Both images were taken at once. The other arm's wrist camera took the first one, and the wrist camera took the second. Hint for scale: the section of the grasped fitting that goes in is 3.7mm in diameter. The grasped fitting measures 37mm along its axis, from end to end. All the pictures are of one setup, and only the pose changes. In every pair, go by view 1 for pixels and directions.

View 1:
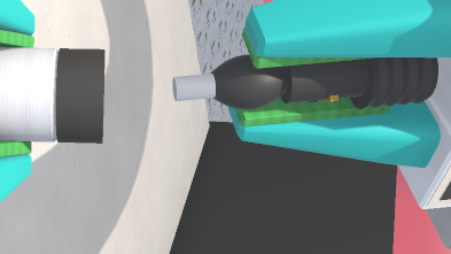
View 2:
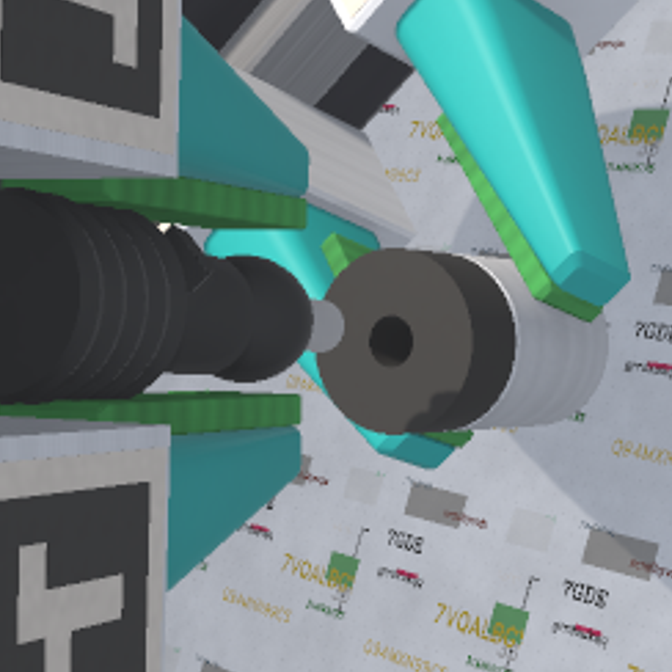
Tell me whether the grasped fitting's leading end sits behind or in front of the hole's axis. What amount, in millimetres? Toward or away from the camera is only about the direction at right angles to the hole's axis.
0 mm

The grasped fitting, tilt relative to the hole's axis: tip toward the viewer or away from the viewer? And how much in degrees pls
Toward, 4 degrees

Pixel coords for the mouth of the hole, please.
[103, 96]

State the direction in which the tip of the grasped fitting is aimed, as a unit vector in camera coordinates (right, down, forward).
[-1.00, 0.10, 0.00]

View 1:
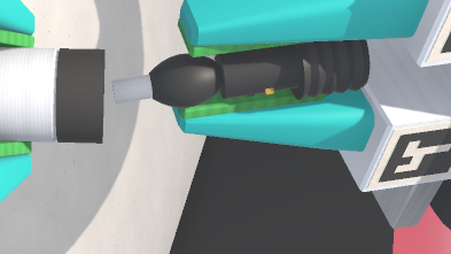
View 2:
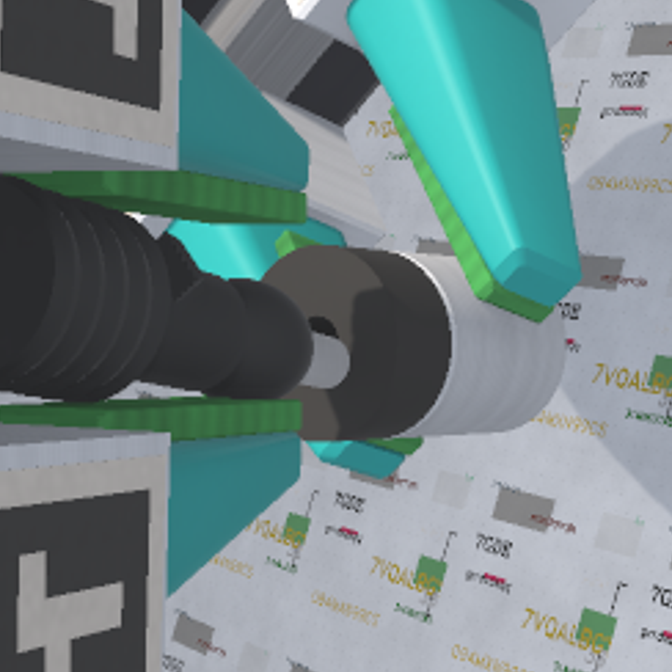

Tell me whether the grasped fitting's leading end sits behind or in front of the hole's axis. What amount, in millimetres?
Behind, 3 mm

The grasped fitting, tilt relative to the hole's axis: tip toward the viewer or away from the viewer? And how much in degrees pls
0 degrees

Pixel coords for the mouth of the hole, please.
[103, 96]

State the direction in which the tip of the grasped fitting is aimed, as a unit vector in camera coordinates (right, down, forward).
[-0.99, 0.16, 0.07]

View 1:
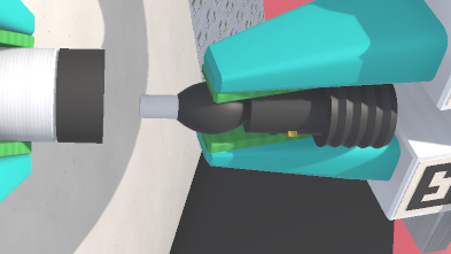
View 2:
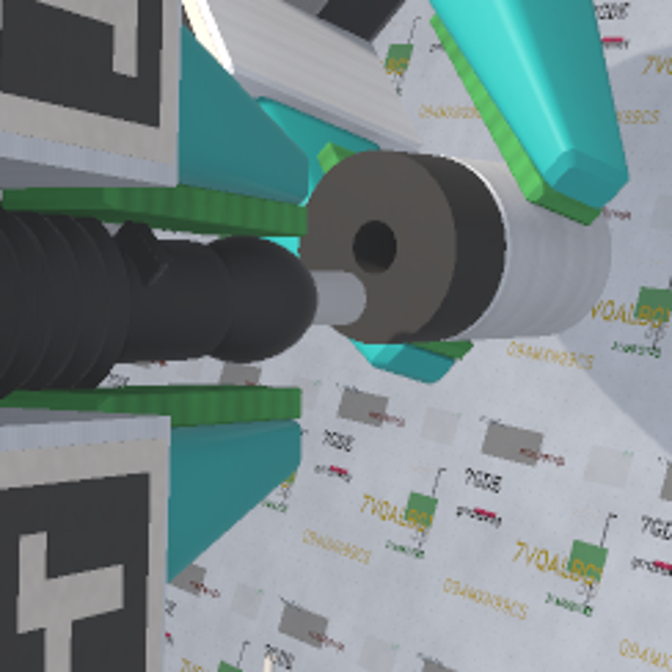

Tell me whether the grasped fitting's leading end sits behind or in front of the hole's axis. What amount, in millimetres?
Behind, 4 mm

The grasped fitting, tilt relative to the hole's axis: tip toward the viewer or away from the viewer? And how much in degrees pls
0 degrees

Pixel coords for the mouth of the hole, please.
[103, 96]

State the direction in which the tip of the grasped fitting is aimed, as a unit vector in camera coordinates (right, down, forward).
[-1.00, -0.02, 0.07]

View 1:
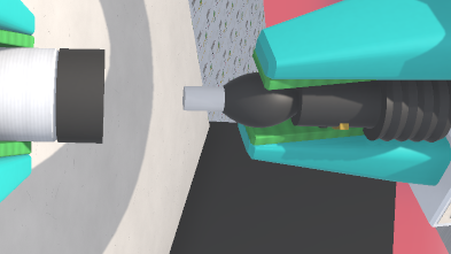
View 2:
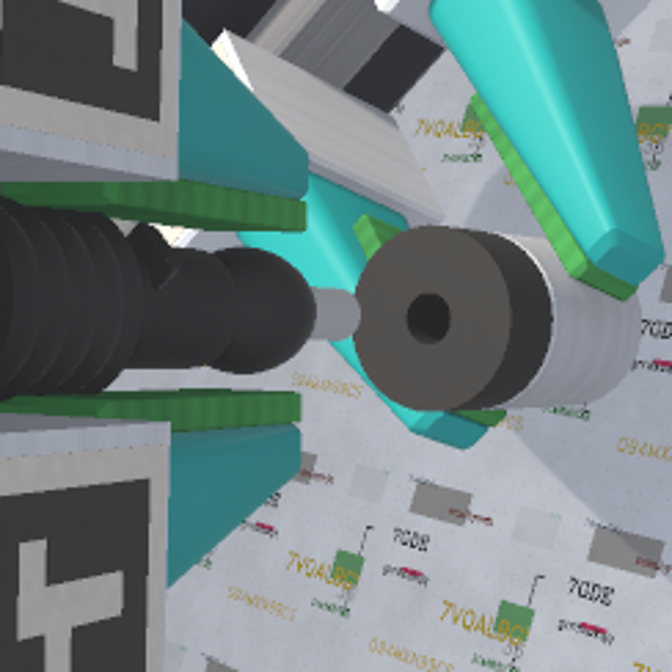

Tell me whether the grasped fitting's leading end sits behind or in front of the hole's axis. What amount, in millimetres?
0 mm

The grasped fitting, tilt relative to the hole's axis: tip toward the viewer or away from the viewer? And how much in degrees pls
0 degrees

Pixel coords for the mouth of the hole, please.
[103, 96]

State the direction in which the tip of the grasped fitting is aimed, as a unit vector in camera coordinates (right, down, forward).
[-1.00, -0.02, 0.07]

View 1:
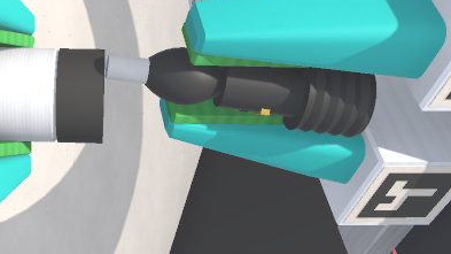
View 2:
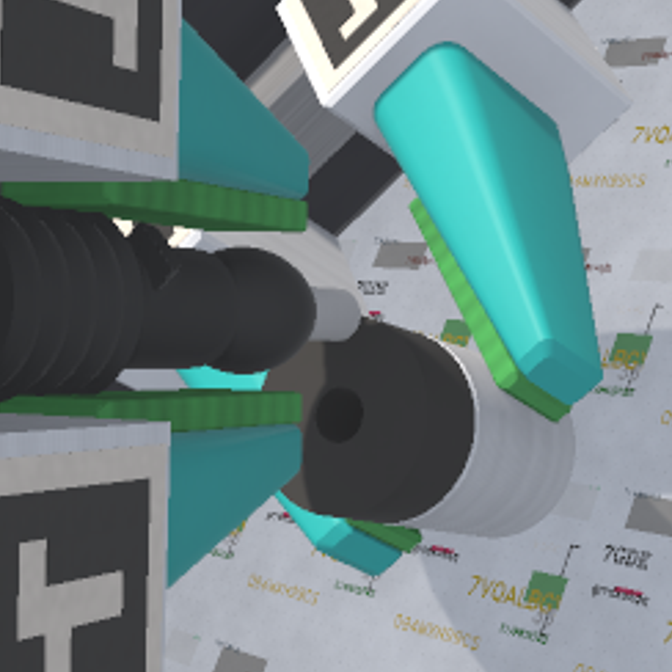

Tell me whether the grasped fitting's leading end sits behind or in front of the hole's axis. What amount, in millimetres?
In front, 5 mm

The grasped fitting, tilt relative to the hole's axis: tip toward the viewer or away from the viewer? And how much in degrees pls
Toward, 6 degrees

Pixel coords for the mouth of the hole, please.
[103, 96]

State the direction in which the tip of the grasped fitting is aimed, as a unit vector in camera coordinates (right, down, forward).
[-0.99, -0.13, -0.03]

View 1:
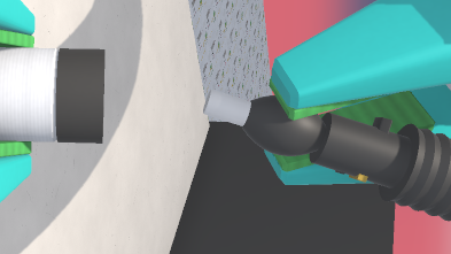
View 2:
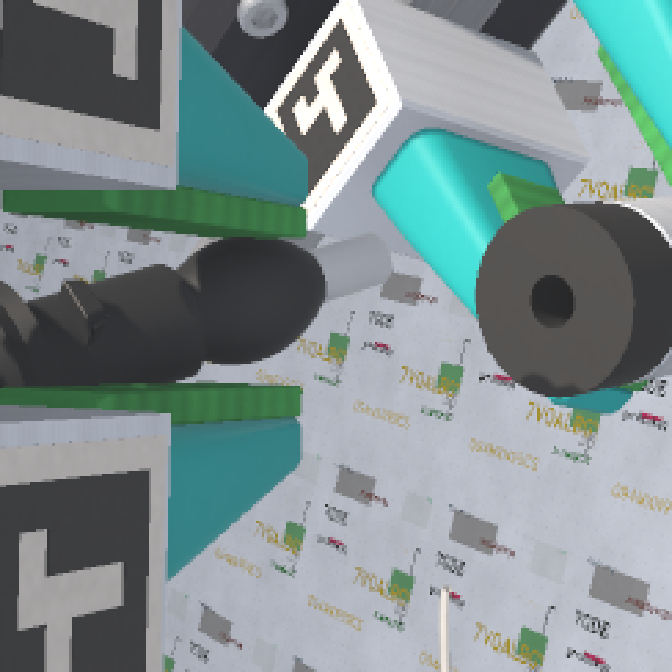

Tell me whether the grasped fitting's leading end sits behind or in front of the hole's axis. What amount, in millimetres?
In front, 6 mm

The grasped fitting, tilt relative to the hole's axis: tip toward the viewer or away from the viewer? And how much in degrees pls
Away, 1 degree

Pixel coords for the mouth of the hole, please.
[103, 96]

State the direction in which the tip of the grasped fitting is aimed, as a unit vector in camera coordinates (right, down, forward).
[-0.95, -0.31, 0.08]
